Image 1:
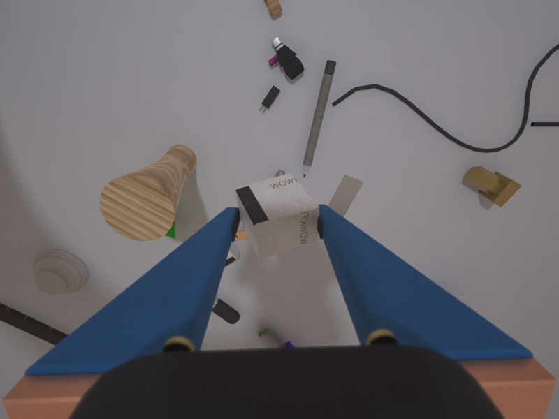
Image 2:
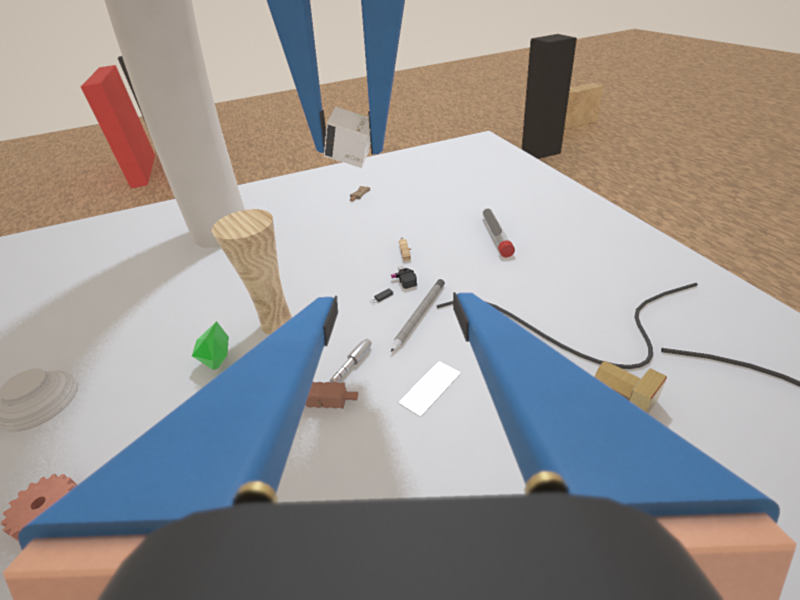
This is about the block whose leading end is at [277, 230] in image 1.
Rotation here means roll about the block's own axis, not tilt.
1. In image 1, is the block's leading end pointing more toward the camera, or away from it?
Away

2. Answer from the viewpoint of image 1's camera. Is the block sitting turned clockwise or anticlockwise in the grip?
Anticlockwise
